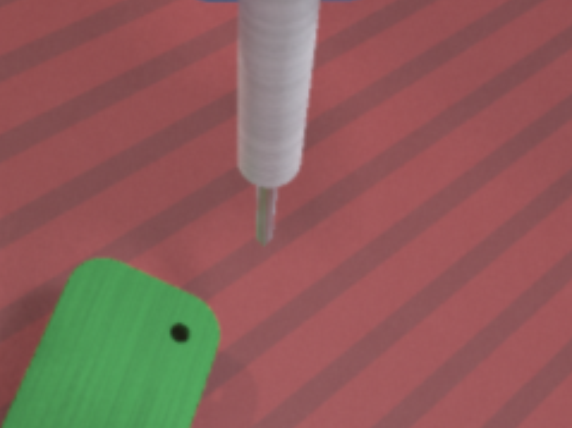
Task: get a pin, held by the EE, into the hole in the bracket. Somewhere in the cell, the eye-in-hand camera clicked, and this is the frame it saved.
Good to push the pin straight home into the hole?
Not yet. Swing the pin's upper end 21° right, pivoting on its tip. Then guide it straight in.
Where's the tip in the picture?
[263, 245]
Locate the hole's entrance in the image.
[180, 333]
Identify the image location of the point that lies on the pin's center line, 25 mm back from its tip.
[267, 189]
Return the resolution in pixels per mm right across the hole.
3.6
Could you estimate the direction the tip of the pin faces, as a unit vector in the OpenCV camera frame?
[0.02, 0.39, 0.92]
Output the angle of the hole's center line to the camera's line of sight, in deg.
27°
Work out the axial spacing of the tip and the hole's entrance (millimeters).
58.8 mm
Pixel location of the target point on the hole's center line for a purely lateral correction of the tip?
[265, 243]
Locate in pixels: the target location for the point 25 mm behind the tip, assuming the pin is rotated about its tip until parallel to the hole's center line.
[314, 192]
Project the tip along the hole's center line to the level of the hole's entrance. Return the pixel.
[178, 335]
